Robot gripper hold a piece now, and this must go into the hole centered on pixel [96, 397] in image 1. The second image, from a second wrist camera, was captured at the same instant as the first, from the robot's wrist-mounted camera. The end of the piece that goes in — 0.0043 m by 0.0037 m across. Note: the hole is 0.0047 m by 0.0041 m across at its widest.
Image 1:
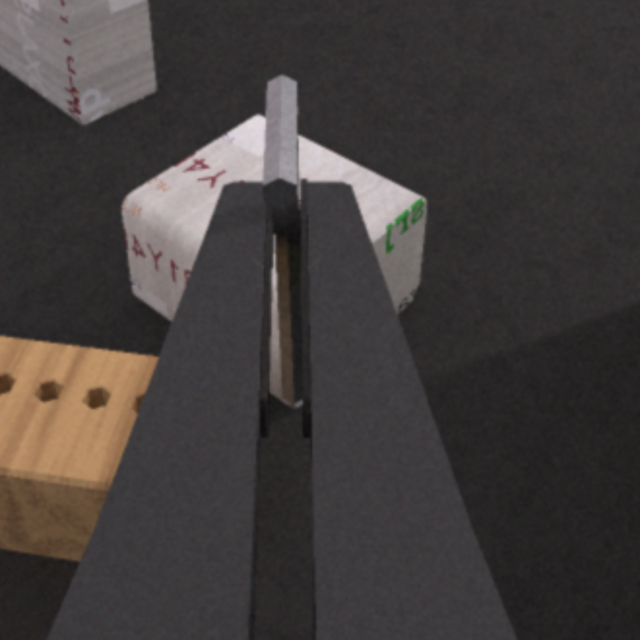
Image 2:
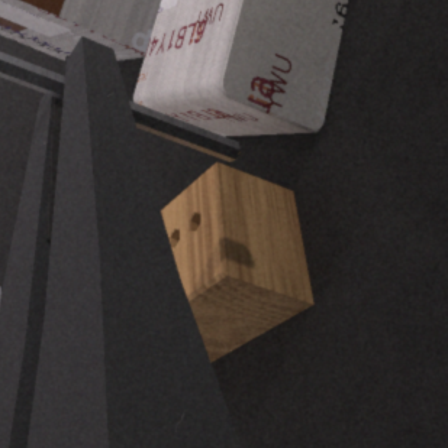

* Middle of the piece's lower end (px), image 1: (294, 394)
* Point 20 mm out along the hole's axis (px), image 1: (81, 311)
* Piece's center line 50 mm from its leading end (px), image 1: (283, 133)
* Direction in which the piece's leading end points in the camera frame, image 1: [0.03, 0.84, 0.54]
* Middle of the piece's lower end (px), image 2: (235, 152)
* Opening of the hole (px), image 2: (174, 238)
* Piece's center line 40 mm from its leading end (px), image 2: (49, 82)
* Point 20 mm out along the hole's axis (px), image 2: (96, 211)
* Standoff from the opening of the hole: 6.8 mm
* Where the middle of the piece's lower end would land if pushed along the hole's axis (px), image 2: (263, 163)
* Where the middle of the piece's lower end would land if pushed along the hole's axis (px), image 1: (294, 422)

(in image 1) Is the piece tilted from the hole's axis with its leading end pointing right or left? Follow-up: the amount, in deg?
Right, 1°

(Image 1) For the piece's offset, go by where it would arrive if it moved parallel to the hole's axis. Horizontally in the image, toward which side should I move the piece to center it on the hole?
The left.

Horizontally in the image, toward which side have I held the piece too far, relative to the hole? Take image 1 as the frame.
The right.

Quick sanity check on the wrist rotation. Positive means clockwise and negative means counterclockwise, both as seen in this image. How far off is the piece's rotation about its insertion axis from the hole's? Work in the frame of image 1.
-9°

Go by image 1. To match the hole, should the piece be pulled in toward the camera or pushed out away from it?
Pushed out

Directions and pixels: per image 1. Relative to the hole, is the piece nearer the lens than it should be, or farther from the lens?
Nearer

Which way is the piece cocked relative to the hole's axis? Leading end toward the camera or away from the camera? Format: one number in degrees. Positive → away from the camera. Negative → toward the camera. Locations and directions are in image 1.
-1
